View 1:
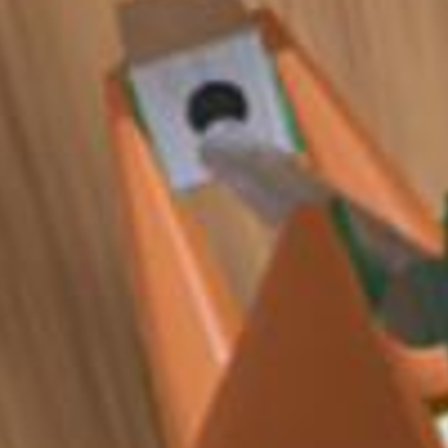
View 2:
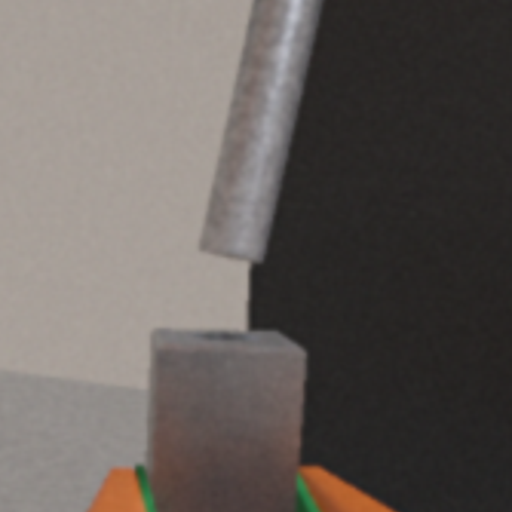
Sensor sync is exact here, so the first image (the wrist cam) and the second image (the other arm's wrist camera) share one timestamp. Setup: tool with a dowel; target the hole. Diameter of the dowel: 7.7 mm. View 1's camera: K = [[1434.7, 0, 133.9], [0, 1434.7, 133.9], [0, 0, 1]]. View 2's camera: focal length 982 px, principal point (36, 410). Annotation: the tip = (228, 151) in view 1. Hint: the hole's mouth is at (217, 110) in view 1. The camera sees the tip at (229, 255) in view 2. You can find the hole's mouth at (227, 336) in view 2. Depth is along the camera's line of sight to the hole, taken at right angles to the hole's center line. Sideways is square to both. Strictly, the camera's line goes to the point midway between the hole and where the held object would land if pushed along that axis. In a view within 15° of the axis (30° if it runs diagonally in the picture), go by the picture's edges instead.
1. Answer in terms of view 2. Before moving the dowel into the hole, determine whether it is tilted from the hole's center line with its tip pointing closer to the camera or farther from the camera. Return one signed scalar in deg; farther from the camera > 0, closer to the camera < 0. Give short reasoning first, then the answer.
If it were straight, the dowel would be seen about 88° from end-on
It's seen about 94° from end-on
Its tail end leans 94 - 88 = 6° farther from the camera, so its tip points closer to the camera
Final answer: -6
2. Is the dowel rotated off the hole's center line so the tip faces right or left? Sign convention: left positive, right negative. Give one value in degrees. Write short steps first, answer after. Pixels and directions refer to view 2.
Tip at (229, 255)
20 mm back along its center line: (268, 83)
If it were straight, that would be at (239, 77)
The difference has a component of 30.3 px right
At about 8.95 px/mm, that's 30.3 / 8.95 = 3.4 mm
Its tail end leans asin(3.4 / 20) = 10° that way, so its tip points left
Final answer: 10
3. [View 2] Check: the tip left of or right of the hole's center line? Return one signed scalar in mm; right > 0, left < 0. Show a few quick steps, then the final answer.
Tip at (229, 255), hole at (227, 336)
Gap along the axis ≈ 9.7 mm
Pushed straight in, it lands at (225, 338)
Its miss has a component of 1.6 px left
Scale that way ≈ 8.48 px/mm
Offset = 1.6 / 8.48 = 0.2 mm
Final answer: -0.2
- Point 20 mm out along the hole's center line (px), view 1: (240, 169)
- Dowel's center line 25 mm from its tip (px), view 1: (296, 204)
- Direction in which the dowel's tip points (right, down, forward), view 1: [-0.21, -0.20, 0.96]
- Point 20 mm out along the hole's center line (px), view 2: (236, 166)
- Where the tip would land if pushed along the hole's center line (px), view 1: (218, 123)
